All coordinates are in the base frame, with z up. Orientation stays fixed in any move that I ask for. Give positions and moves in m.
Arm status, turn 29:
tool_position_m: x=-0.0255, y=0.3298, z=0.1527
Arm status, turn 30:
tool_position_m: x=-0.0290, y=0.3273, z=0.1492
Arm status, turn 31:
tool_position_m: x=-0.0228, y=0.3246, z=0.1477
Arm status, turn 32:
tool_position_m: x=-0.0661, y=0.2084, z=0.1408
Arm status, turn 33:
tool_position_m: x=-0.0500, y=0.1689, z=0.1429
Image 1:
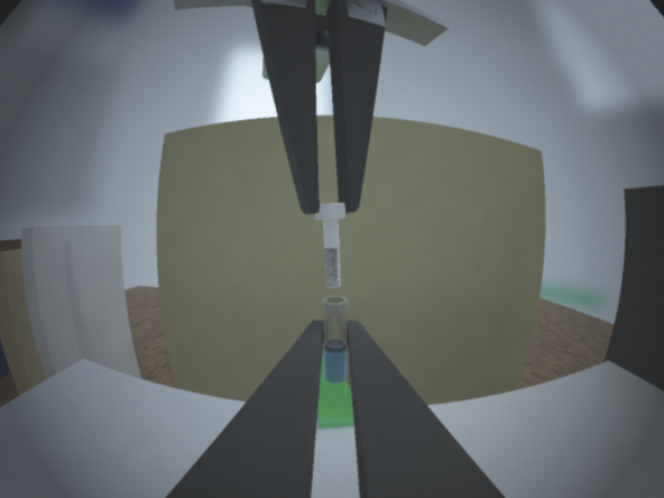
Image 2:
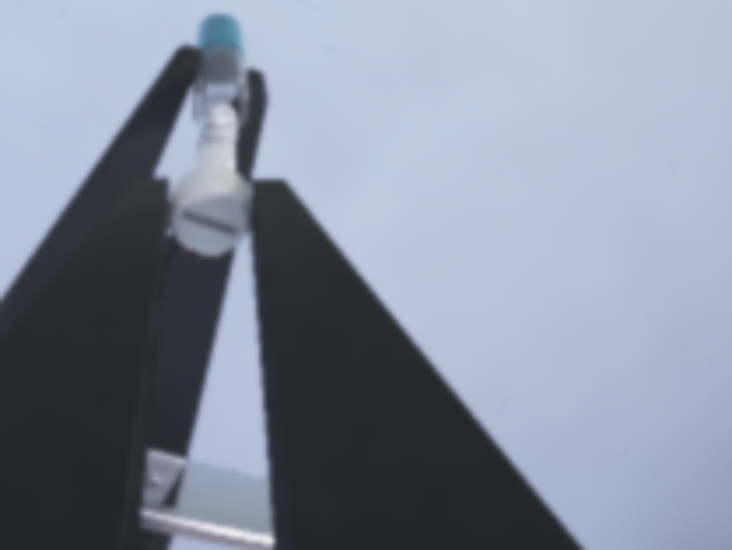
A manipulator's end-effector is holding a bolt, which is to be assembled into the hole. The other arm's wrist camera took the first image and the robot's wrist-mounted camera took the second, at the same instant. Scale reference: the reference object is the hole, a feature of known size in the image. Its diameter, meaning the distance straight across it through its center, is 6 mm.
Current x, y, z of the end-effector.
x=-0.0500, y=0.1689, z=0.1429
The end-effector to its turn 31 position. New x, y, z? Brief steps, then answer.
Now at x=-0.0500, y=0.1689, z=0.1429
Move by x=0.0272, y=0.1557, z=0.0048
x: -0.0500 + 0.0272 = -0.0228
y: 0.1689 + 0.1557 = 0.3246
z: 0.1429 + 0.0048 = 0.1477
=> x=-0.0228, y=0.3246, z=0.1477
